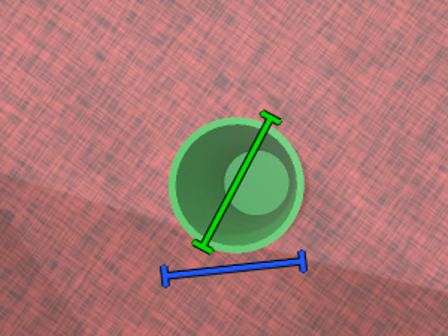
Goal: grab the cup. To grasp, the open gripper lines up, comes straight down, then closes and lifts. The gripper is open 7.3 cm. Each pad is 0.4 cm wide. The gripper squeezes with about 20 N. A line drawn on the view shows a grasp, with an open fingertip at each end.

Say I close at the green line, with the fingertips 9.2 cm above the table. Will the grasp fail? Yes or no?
No
